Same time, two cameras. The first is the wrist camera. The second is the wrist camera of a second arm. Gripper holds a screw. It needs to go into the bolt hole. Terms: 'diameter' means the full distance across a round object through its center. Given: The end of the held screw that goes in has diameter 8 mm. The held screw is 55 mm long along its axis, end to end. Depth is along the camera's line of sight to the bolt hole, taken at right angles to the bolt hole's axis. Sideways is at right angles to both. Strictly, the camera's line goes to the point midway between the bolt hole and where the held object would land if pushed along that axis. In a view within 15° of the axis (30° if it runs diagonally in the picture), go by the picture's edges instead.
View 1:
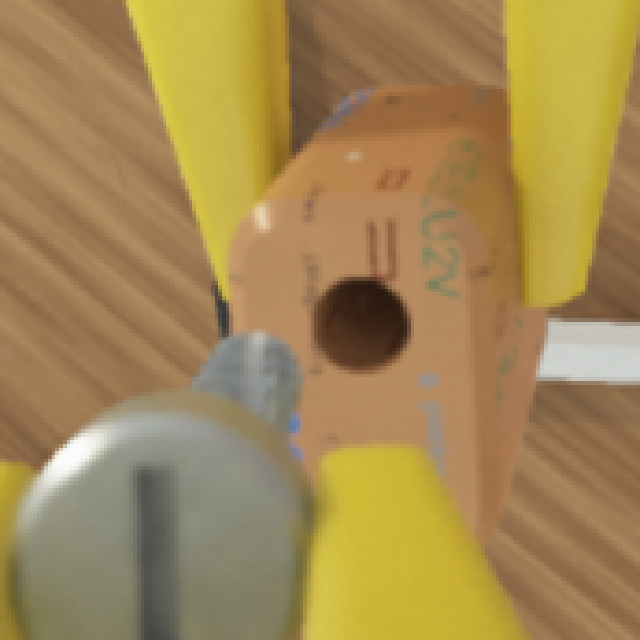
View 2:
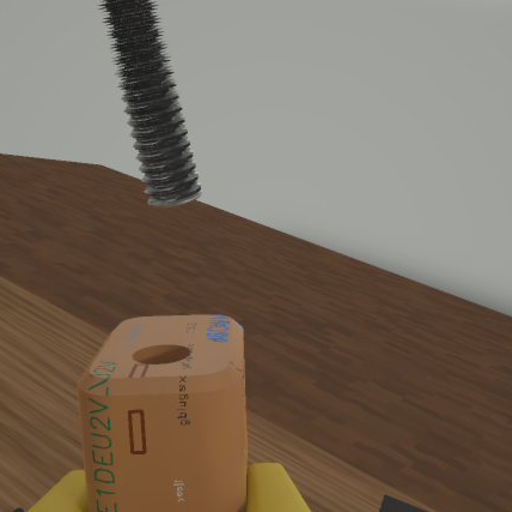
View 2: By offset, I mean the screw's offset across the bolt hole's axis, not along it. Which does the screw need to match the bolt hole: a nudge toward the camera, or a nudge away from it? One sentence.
It needs a nudge away from the camera.
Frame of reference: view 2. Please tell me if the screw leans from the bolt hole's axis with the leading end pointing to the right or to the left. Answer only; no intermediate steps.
Right
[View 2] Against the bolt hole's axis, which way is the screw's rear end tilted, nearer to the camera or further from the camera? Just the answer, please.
Nearer
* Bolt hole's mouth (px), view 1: (361, 325)
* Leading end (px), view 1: (252, 382)
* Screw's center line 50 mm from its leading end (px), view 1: (170, 547)
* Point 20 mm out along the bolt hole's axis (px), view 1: (315, 410)
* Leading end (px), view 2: (175, 199)
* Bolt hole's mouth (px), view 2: (161, 354)
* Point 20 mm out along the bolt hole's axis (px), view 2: (153, 224)
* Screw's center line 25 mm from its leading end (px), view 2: (129, 10)
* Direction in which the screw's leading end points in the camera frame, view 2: [0.17, 0.91, 0.38]
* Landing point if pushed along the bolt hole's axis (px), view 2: (184, 362)
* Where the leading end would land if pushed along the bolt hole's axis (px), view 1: (315, 283)
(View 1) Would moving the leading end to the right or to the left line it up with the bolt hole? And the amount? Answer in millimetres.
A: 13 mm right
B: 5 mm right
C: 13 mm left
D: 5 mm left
B
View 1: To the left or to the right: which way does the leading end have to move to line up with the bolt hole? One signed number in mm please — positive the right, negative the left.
5
